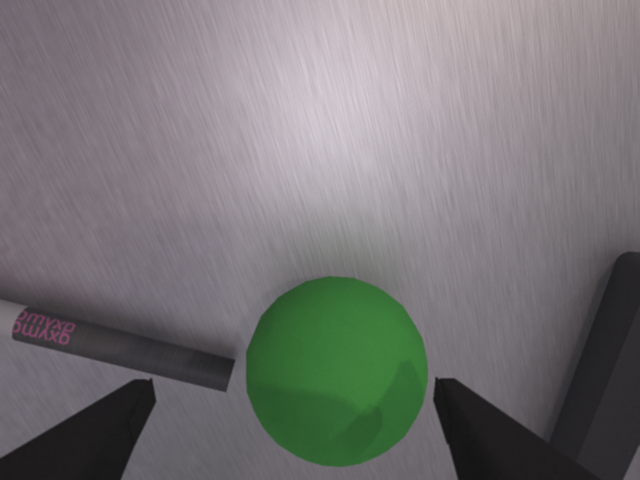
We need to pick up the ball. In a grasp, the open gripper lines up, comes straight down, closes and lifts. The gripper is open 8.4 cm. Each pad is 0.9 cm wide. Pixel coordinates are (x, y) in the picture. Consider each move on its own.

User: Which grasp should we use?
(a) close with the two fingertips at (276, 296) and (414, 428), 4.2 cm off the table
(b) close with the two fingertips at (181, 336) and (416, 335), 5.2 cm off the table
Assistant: (a)

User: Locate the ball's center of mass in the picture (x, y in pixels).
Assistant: (335, 366)
